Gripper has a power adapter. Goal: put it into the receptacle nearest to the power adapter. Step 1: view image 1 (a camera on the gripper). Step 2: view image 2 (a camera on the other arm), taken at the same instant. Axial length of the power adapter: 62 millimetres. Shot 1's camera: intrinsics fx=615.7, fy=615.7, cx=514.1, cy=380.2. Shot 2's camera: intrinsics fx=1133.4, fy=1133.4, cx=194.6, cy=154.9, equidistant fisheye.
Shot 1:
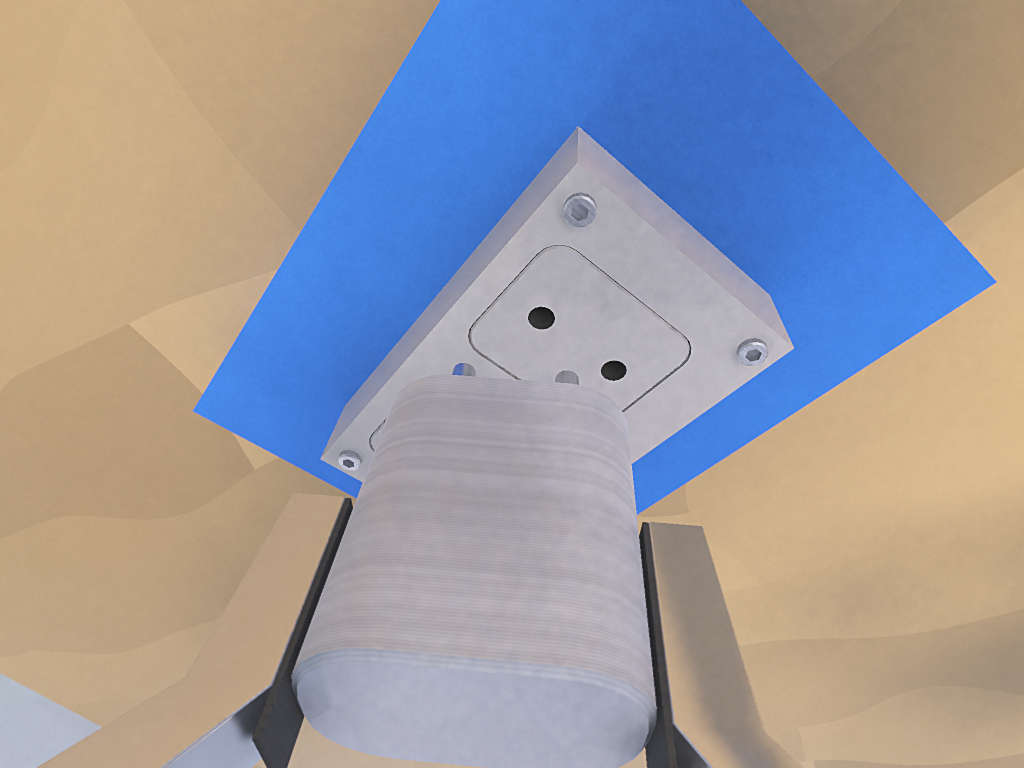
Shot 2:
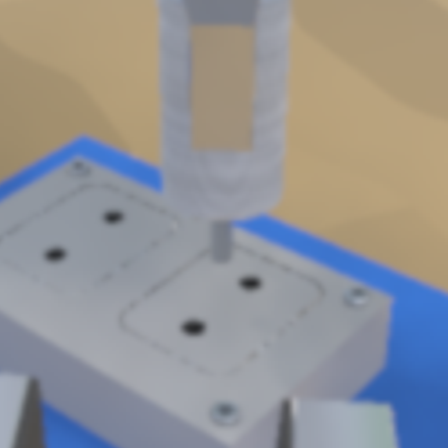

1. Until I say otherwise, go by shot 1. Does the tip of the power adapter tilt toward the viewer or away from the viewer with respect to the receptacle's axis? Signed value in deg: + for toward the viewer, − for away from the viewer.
-1

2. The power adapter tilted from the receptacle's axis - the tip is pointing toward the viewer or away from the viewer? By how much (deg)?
1 deg away

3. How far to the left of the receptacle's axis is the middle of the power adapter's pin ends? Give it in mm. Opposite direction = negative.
12

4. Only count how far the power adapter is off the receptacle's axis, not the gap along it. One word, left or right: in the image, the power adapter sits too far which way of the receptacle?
left

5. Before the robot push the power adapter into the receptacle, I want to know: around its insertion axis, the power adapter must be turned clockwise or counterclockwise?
Clockwise

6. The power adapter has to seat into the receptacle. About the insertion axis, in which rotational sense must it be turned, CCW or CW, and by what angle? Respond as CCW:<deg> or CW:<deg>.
CW:36

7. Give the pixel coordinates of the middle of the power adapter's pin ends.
[515, 374]

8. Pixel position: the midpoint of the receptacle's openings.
[578, 345]

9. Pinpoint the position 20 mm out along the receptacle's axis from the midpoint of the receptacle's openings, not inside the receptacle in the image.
[577, 412]

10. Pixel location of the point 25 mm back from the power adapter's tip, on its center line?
[503, 472]

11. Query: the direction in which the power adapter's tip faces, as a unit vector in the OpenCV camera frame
[0.08, -0.61, 0.79]

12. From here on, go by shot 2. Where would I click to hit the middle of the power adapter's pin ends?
[223, 232]

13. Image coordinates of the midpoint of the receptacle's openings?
[222, 304]

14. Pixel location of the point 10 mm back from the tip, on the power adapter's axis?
[223, 193]

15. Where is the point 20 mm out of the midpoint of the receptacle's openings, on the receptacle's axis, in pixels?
[222, 226]

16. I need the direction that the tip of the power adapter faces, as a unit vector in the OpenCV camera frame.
[0.00, 0.85, 0.53]

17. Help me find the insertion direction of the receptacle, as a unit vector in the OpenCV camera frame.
[0.02, 0.85, 0.52]

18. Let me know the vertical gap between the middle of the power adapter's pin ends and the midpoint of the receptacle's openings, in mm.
11

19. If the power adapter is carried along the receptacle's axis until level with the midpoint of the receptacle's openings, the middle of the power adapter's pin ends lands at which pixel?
[223, 271]

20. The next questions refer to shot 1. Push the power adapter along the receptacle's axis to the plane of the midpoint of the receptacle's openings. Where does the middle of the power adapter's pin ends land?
[520, 342]

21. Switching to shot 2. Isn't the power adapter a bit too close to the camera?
No

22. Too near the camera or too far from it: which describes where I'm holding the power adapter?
Too far from it.
